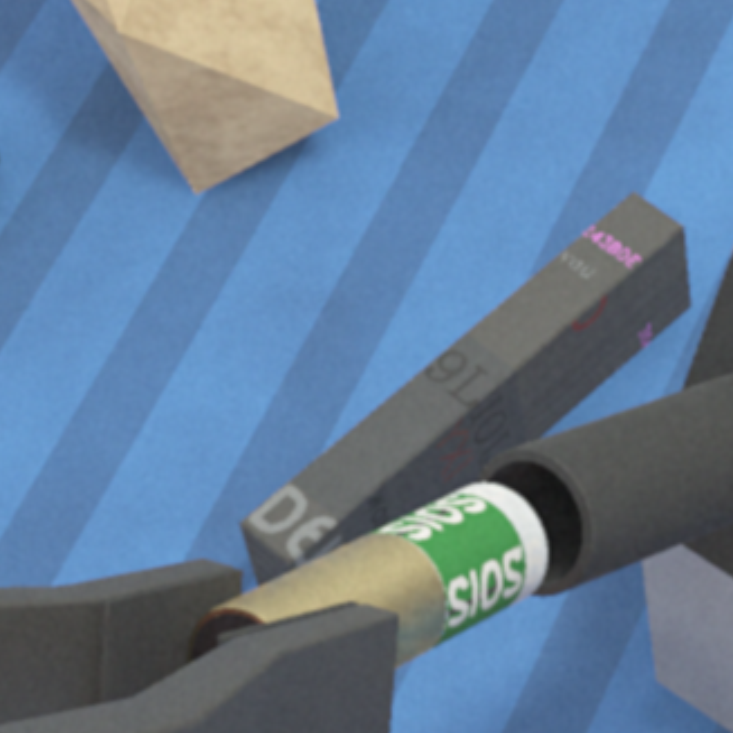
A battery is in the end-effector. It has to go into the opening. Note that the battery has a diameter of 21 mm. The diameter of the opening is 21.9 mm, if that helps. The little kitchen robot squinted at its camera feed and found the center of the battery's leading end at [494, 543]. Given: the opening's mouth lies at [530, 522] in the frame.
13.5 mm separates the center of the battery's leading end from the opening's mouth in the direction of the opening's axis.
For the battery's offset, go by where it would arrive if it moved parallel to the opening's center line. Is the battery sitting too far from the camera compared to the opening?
No
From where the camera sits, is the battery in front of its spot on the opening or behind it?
in front
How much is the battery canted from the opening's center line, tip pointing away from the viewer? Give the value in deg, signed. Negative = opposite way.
3
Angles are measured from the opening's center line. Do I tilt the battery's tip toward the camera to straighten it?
Yes.
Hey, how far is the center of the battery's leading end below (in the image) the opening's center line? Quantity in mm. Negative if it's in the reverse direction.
1.1
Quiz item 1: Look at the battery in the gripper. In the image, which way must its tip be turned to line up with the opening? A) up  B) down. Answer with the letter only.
B
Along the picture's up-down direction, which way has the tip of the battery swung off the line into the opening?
Upward
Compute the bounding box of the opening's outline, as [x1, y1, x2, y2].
[479, 460, 583, 584]
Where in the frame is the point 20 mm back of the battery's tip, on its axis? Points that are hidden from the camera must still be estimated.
[427, 577]
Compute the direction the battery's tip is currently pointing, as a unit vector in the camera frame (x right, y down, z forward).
[0.53, -0.26, 0.81]
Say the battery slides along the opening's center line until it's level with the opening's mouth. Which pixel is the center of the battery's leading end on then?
[542, 525]
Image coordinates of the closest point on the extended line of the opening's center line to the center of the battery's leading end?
[483, 540]
